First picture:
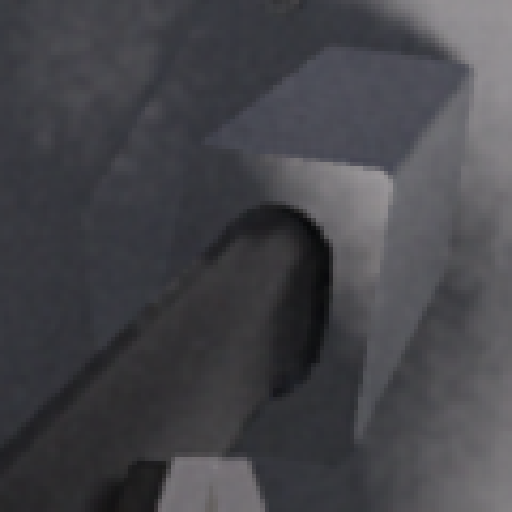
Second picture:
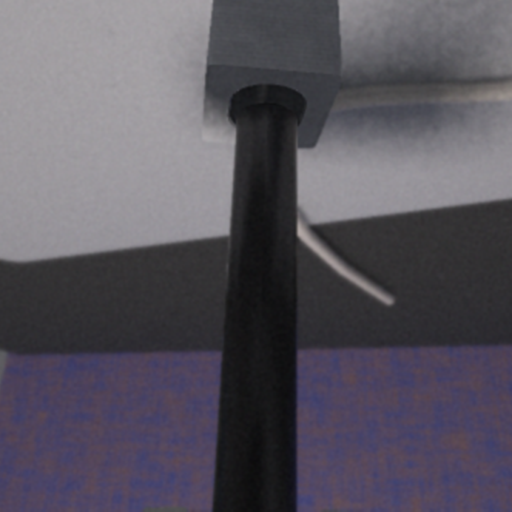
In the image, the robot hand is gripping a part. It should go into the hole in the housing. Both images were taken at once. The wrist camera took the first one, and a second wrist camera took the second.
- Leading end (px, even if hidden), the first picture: [263, 290]
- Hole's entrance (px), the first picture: [267, 301]
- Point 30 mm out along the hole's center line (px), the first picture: [131, 467]
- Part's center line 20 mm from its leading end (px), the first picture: [180, 388]
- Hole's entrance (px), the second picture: [266, 111]
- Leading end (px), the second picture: [266, 122]
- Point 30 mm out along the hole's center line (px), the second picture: [257, 387]
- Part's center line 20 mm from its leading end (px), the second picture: [261, 291]
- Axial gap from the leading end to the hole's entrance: 1 mm
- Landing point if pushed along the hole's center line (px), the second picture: [267, 115]
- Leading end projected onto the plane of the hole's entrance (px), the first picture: [267, 286]
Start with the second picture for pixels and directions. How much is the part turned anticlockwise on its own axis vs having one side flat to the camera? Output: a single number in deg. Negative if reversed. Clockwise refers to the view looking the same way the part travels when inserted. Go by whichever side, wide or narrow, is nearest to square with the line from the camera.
0
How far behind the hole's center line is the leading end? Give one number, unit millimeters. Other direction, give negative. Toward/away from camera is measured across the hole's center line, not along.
1
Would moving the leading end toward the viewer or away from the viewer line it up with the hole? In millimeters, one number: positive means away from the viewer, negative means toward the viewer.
-1
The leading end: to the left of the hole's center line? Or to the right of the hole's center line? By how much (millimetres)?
0 mm
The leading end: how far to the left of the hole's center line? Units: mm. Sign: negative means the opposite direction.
0
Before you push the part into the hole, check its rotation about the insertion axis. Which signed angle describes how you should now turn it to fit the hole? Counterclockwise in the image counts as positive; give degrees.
-6°
